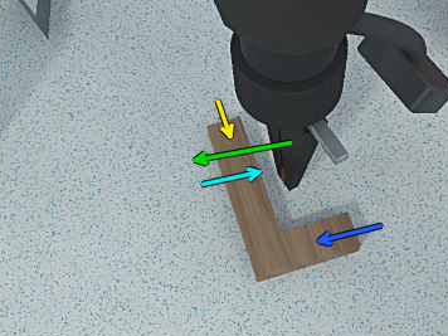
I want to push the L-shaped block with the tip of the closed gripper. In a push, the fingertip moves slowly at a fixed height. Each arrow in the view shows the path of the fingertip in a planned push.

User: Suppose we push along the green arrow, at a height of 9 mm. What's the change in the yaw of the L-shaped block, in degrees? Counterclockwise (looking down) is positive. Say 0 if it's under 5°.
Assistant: 30
